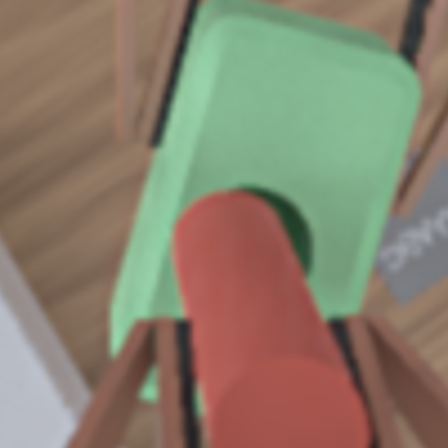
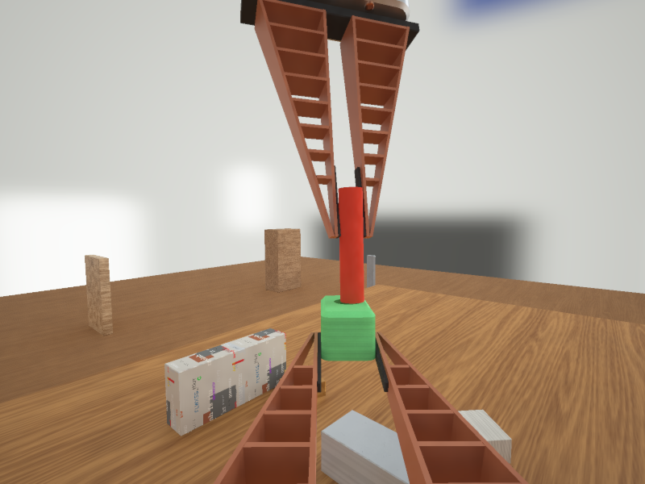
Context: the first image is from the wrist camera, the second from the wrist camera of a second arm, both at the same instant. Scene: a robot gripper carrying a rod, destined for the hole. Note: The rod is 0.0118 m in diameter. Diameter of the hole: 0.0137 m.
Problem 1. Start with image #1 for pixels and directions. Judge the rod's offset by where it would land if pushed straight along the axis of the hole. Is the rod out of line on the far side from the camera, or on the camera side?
On the camera side, 1.1 mm.
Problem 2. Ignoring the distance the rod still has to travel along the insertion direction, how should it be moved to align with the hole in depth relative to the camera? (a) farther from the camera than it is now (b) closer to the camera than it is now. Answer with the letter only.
a
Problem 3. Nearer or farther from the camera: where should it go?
farther
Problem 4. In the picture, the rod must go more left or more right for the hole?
More right
